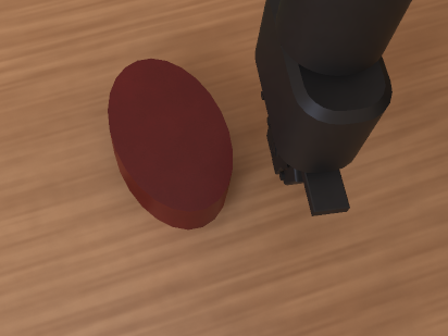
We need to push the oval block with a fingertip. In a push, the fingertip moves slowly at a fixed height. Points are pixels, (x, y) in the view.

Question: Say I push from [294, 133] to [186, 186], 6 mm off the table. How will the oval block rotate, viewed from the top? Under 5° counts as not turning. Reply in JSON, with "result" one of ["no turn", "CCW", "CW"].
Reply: {"result": "CW"}
